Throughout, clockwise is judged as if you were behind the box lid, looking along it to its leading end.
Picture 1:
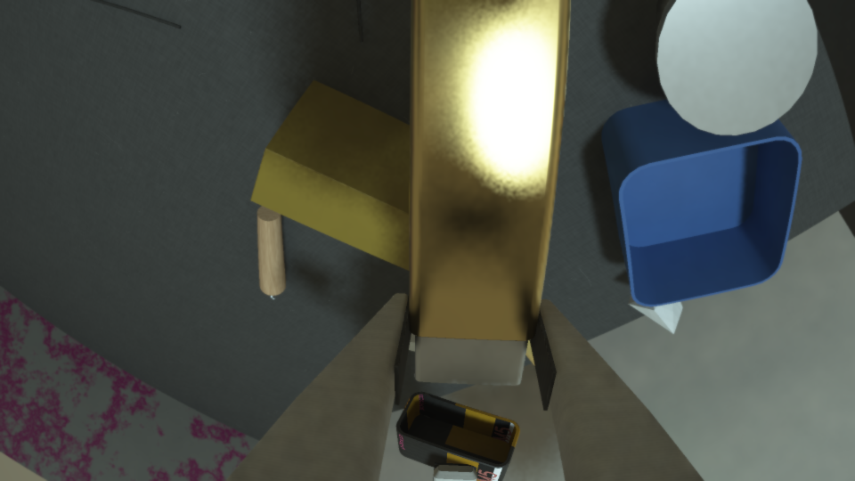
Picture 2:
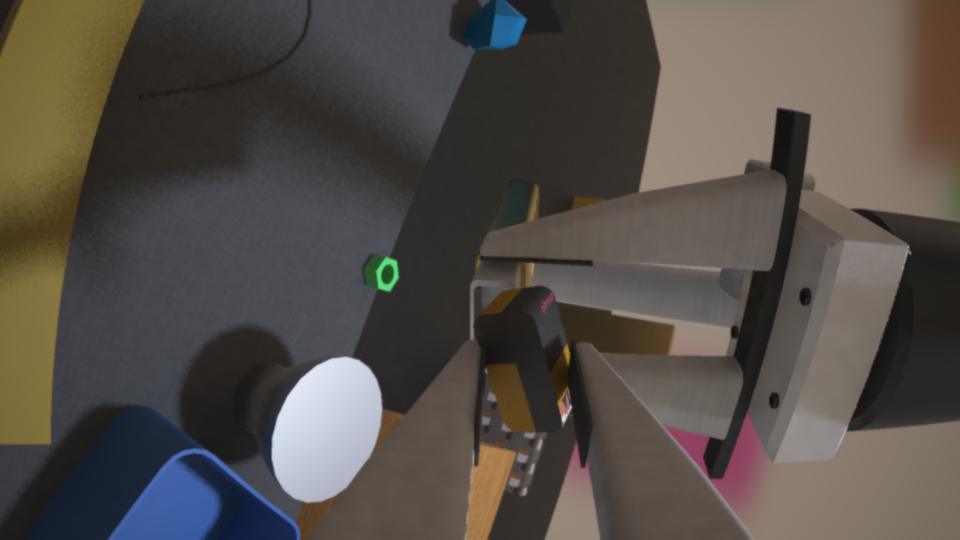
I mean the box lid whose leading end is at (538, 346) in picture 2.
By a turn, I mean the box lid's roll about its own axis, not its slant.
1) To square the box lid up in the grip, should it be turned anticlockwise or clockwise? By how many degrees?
Clockwise, 18 degrees

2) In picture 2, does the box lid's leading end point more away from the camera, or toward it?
Away

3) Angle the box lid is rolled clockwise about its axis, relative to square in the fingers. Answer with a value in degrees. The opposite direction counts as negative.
-18
